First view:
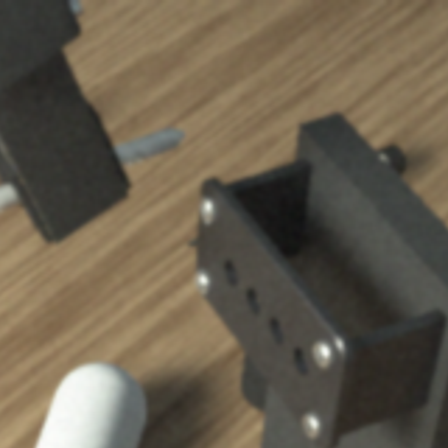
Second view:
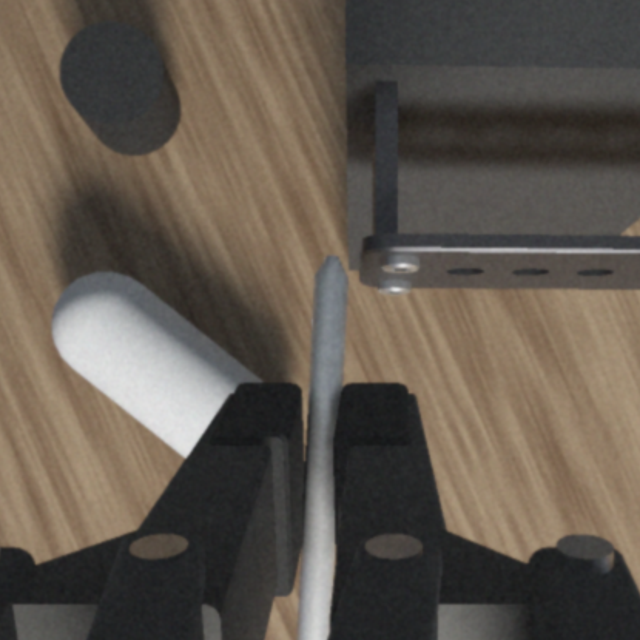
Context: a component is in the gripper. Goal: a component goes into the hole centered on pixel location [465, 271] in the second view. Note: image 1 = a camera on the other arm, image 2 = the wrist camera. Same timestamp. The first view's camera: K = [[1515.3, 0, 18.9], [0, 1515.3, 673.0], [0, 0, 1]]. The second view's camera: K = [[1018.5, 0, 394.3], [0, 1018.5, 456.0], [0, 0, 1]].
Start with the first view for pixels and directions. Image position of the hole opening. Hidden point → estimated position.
[231, 273]
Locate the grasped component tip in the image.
[183, 134]
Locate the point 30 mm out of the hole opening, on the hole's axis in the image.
[100, 317]
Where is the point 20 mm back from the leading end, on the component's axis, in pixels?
[92, 166]
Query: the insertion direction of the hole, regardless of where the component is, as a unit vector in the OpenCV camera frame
[0.92, -0.35, 0.19]
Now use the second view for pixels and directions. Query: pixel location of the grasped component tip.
[332, 256]
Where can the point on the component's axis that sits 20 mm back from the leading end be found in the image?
[324, 414]
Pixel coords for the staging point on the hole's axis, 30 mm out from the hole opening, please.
[465, 473]
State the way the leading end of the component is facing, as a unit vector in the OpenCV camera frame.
[0.06, -1.00, -0.08]
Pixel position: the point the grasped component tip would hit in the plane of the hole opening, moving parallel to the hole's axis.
[332, 238]
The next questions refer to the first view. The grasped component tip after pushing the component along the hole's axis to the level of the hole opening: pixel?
[193, 130]
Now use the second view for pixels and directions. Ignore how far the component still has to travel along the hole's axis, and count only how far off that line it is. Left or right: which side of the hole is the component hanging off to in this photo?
left
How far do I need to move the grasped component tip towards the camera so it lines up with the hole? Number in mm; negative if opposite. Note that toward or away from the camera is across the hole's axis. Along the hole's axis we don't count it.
-23
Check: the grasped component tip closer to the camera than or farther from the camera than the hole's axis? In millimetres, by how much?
23 mm closer
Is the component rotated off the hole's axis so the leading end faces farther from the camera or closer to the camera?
Closer
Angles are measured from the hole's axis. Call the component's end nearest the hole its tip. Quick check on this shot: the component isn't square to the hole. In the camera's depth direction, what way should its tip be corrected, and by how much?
Away from the camera, 5°
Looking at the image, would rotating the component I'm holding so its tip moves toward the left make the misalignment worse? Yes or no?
No
